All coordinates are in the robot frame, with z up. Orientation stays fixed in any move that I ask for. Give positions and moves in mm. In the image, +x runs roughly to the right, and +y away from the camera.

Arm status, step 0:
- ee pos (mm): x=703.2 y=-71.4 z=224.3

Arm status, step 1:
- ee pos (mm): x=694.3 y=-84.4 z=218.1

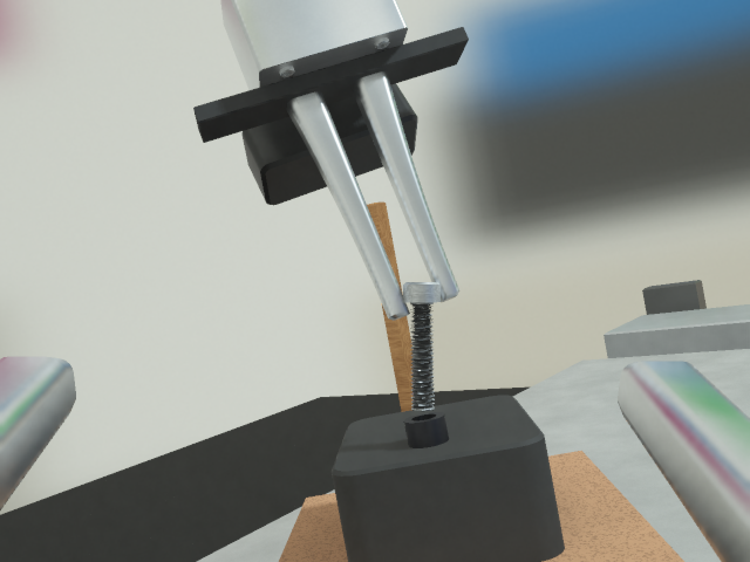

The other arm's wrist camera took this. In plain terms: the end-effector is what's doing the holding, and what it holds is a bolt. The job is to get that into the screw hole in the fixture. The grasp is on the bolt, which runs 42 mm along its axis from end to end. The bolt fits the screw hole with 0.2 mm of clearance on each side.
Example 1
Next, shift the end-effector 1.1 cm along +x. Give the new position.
x=705.3 y=-84.4 z=218.1
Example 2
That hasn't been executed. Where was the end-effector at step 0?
x=703.2 y=-71.4 z=224.3
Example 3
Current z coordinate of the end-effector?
218.1 mm
